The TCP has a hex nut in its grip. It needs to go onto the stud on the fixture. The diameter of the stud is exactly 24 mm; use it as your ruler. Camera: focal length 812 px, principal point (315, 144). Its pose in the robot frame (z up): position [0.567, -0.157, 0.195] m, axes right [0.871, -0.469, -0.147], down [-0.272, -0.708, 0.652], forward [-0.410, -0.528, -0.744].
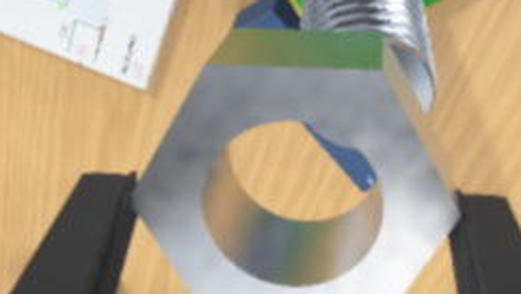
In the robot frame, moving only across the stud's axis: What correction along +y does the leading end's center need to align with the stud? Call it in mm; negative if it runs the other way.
-3
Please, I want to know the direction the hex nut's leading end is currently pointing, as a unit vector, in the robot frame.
[-0.22, -0.27, -0.94]
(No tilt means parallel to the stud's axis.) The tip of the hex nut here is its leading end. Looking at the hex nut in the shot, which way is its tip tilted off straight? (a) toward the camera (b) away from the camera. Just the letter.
b
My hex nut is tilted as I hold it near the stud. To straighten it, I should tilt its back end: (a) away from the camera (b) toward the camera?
a
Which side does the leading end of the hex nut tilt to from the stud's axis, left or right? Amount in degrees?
3° right
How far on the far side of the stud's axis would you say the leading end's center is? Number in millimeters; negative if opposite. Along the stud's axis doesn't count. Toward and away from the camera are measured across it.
+1
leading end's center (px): (305, 151)
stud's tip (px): (367, 97)
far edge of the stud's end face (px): (365, 148)
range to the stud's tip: 13.6 cm
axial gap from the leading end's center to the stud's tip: 13 mm
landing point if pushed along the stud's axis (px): (308, 104)
